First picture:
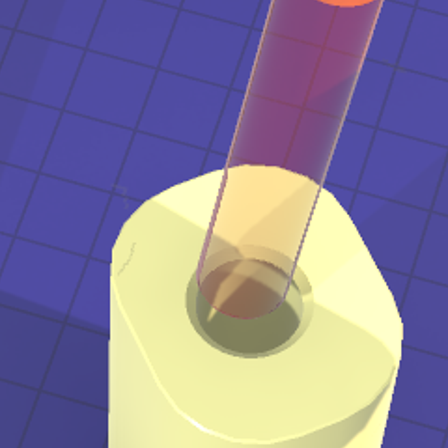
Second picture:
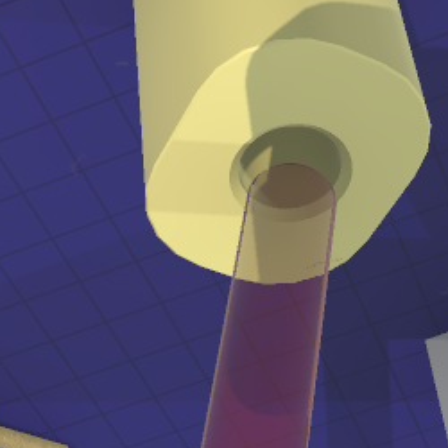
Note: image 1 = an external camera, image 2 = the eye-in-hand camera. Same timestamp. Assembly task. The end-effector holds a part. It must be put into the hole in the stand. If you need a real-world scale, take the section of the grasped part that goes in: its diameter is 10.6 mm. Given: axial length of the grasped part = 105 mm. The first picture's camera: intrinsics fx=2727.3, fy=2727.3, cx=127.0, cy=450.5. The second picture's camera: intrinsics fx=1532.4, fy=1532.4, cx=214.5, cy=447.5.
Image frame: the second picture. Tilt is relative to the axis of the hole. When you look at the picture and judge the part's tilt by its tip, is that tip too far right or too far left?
The tip is too far right.
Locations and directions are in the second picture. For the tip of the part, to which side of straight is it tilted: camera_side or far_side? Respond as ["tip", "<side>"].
["tip", "far_side"]
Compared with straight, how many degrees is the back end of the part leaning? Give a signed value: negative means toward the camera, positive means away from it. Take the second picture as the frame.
-3°
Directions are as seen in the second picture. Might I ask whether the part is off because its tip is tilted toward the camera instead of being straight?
No
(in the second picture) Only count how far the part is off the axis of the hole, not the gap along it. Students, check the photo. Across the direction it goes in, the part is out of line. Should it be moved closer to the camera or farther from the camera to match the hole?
Closer
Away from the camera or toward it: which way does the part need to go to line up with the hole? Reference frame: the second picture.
toward
